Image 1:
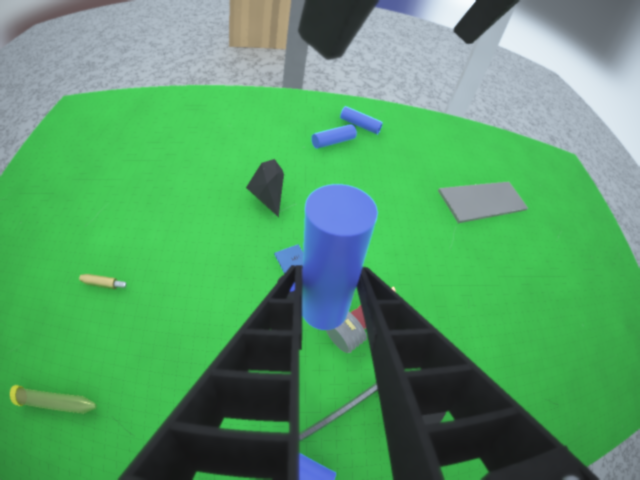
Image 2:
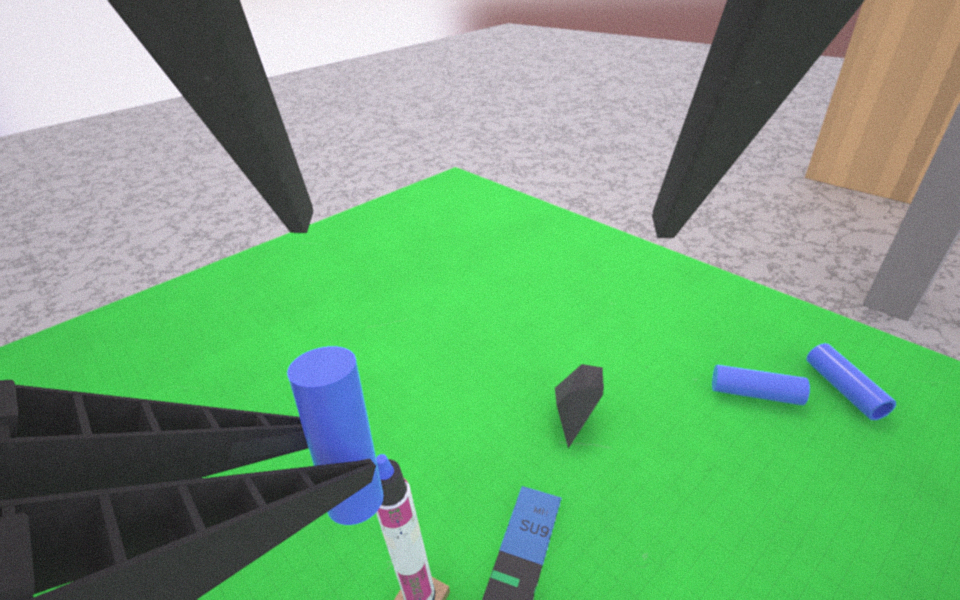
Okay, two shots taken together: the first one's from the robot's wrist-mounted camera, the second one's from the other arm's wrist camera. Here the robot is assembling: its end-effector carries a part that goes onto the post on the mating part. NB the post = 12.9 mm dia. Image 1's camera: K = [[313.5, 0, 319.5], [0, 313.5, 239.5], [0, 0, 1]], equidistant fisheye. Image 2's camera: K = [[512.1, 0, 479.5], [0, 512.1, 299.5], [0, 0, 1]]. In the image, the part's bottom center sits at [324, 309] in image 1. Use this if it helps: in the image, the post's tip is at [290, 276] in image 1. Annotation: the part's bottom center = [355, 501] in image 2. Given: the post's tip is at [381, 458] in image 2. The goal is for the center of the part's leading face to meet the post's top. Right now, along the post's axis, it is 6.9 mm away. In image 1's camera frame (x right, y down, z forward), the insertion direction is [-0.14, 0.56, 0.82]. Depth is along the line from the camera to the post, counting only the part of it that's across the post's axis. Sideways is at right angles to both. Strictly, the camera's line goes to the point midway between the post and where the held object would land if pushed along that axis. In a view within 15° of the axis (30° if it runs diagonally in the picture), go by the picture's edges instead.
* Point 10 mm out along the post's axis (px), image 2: [376, 441]
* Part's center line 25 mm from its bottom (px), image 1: [330, 273]

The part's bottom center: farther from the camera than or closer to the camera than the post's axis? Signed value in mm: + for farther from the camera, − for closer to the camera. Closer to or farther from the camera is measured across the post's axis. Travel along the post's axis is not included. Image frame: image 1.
-13.5

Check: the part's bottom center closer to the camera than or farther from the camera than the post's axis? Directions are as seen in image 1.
Closer
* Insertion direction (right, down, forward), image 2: [0.06, 0.80, 0.59]

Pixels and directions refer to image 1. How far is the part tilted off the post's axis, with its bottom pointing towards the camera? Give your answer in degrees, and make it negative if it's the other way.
4

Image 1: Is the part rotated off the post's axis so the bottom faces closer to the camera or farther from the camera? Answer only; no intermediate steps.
Closer
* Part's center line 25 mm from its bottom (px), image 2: [341, 444]
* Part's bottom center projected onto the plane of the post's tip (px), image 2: [359, 513]
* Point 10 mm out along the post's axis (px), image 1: [292, 265]
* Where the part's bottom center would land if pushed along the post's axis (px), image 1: [321, 315]

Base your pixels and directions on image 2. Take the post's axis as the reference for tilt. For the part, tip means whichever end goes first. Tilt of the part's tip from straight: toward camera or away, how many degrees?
Toward, 6°

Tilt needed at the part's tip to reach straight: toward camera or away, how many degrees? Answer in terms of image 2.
Away, 6°

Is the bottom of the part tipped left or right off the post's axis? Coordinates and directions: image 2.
Left
